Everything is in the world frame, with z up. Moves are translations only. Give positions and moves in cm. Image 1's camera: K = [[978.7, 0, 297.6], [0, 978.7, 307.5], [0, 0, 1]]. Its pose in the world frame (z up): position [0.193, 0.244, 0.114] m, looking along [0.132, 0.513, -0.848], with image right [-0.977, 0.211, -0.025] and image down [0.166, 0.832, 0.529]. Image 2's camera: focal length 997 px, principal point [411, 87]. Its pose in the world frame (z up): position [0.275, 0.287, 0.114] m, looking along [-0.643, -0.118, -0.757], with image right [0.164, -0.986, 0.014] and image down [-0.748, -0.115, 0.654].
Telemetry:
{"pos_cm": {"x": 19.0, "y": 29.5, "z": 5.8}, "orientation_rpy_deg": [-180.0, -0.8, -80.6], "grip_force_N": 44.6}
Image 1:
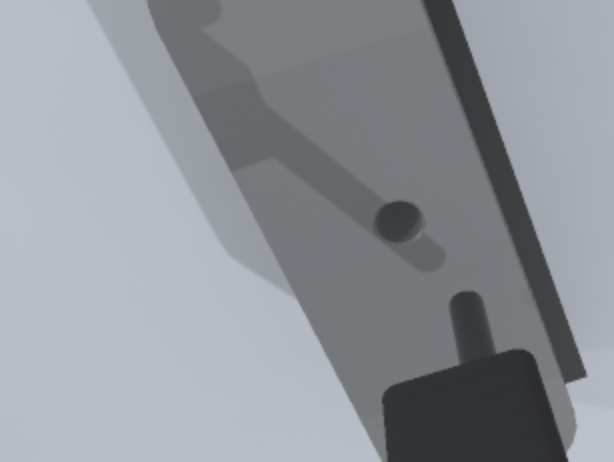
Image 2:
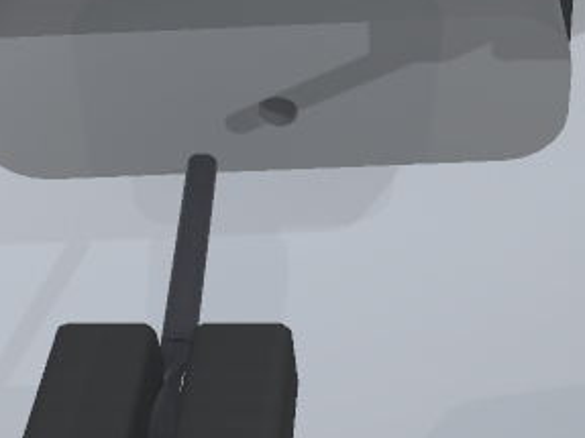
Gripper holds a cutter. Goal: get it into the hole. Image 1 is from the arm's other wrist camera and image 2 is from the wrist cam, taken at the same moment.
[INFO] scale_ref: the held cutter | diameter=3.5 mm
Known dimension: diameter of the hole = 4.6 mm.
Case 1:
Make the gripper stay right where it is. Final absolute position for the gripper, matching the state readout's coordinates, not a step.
{"x": 19.0, "y": 29.5, "z": 5.8}
